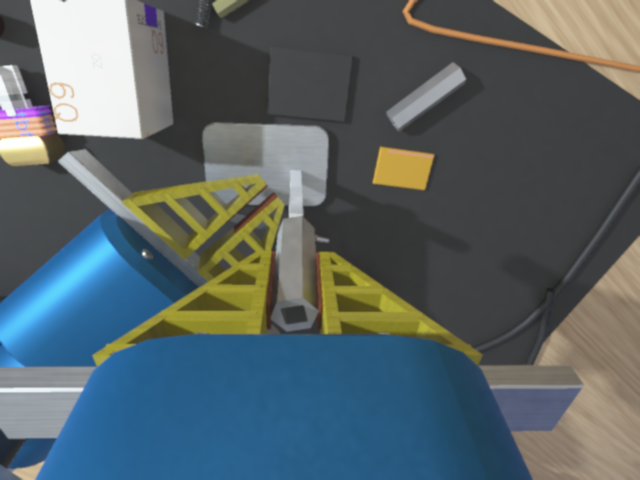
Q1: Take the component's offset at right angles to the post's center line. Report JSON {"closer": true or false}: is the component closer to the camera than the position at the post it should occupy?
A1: {"closer": true}
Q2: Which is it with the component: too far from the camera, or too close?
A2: Too close to the camera, 4 mm.
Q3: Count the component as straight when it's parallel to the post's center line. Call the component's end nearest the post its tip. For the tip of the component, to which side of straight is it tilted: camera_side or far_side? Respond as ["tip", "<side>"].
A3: ["tip", "camera_side"]
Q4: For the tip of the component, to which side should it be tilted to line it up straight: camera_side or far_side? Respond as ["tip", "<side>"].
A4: ["tip", "far_side"]
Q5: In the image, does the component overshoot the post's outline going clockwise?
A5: No.
